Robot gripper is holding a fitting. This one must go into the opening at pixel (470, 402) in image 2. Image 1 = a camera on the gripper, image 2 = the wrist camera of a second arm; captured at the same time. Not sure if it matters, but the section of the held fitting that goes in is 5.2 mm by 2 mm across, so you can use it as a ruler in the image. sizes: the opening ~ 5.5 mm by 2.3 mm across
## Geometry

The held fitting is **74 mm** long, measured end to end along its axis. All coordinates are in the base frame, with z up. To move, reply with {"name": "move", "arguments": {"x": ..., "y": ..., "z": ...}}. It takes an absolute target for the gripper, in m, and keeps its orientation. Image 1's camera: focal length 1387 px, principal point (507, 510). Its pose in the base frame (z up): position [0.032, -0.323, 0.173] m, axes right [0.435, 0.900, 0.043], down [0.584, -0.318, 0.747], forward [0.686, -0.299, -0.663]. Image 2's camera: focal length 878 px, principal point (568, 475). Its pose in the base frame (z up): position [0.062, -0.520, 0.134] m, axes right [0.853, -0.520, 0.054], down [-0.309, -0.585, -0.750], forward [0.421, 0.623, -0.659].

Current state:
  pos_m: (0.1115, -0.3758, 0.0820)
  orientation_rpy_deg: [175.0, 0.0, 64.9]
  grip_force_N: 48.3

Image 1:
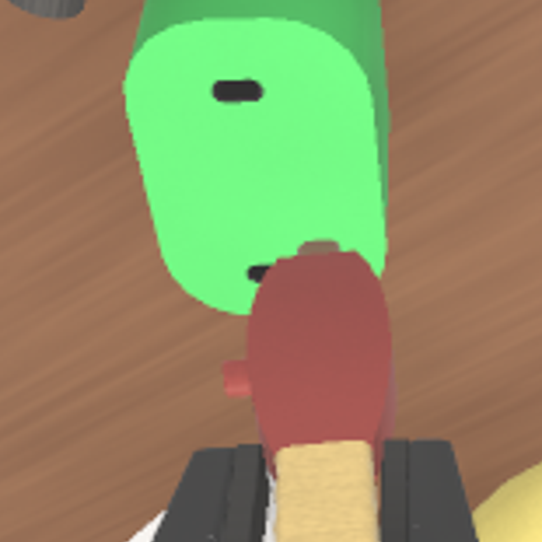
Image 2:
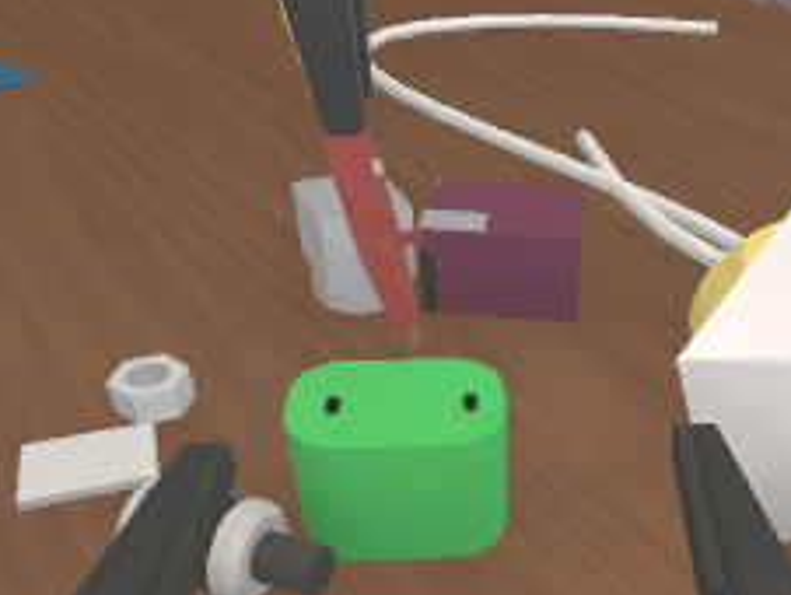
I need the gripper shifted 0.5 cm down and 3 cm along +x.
{"name": "move", "arguments": {"x": 0.1415, "y": -0.3758, "z": 0.0770}}
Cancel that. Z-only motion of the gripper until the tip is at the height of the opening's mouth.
{"name": "move", "arguments": {"x": 0.1115, "y": -0.3758, "z": 0.0739}}
